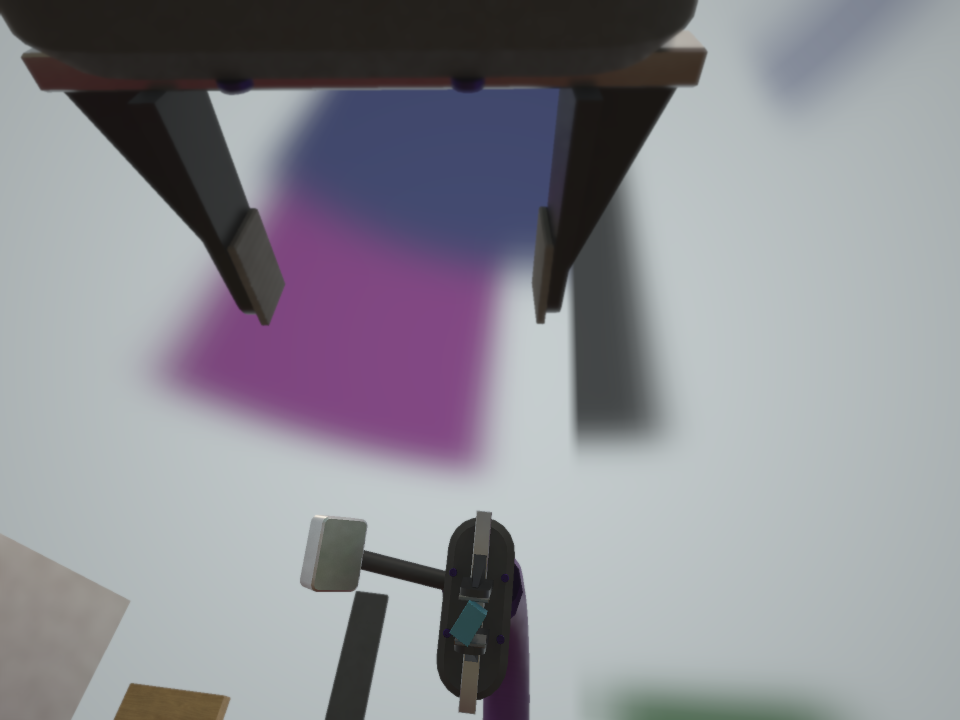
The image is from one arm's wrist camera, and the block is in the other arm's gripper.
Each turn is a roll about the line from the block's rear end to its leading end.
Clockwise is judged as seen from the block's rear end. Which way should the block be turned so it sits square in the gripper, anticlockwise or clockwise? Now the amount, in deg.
28 deg clockwise

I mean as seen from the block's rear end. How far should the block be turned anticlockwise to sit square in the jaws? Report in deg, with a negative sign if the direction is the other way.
-28
